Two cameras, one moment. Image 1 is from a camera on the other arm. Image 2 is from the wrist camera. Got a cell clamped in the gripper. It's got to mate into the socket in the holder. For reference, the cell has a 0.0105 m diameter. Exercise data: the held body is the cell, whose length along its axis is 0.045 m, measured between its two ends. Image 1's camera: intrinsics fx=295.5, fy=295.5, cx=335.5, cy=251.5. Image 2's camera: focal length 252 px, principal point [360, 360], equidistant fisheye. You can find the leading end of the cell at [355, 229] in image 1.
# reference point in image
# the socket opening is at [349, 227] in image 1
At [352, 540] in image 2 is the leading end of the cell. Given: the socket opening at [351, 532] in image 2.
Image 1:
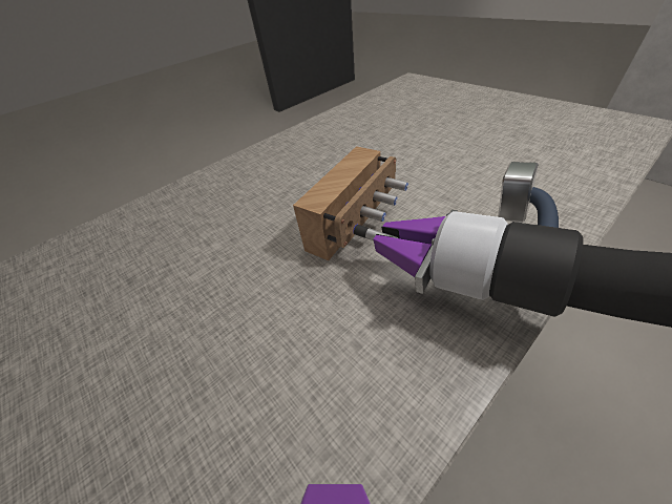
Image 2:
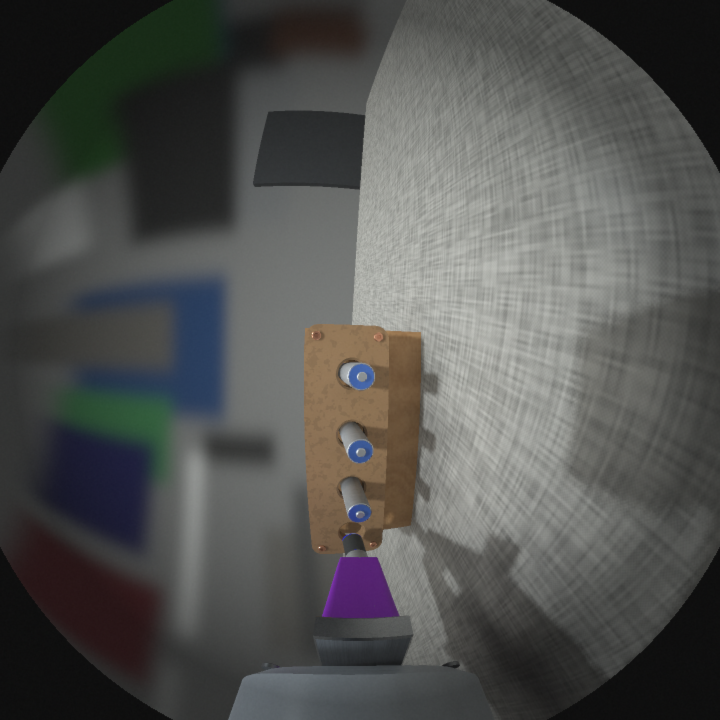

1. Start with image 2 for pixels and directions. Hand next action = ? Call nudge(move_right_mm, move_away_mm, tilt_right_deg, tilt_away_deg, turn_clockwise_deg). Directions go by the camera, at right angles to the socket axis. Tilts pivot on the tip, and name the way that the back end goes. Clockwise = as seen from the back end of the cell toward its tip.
nudge(0.7, 0.1, 0, 0, 0)
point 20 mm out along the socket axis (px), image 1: [367, 233]
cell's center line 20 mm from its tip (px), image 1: [373, 235]
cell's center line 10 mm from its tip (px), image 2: [355, 551]
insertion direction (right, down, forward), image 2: [-0.18, 0.01, 0.98]
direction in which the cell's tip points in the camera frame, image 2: [-0.17, 0.01, 0.98]
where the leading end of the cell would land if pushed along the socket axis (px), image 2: [350, 532]
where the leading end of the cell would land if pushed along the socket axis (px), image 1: [349, 227]
